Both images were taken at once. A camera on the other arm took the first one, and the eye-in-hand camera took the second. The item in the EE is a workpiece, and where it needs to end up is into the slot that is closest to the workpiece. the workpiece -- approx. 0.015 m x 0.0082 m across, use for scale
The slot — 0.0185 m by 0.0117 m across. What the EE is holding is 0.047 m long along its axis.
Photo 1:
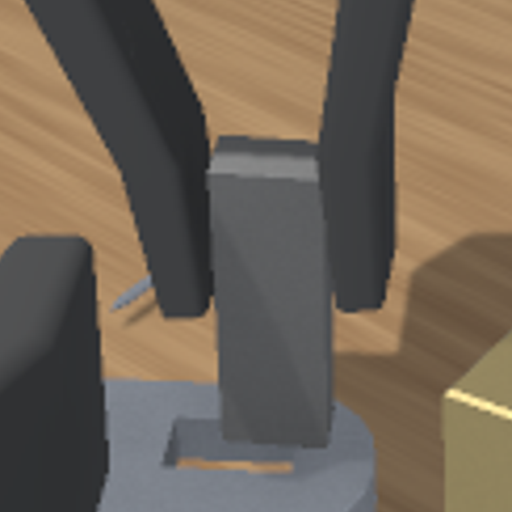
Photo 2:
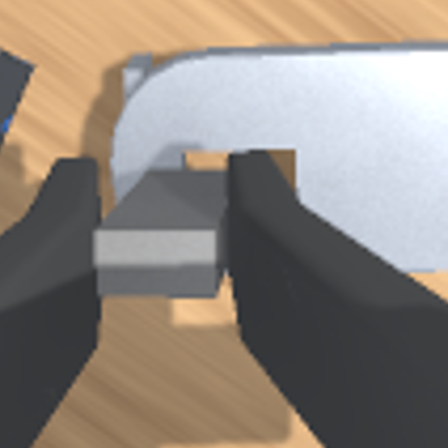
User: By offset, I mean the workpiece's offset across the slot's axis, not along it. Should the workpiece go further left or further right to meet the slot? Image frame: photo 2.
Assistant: right
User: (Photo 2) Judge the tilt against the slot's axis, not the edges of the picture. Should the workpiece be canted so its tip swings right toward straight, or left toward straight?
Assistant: Left
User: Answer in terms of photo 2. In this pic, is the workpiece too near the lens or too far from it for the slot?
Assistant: Too far
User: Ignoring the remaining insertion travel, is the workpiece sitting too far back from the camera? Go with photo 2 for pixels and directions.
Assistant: Yes.
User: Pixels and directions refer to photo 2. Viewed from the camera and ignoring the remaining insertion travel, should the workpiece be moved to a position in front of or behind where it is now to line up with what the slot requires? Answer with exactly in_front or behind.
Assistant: in_front
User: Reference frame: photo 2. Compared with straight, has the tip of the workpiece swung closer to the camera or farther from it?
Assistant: farther
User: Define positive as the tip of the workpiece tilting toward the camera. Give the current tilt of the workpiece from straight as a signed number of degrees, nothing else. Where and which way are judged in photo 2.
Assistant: -6
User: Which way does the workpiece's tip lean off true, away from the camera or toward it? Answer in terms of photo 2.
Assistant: Away
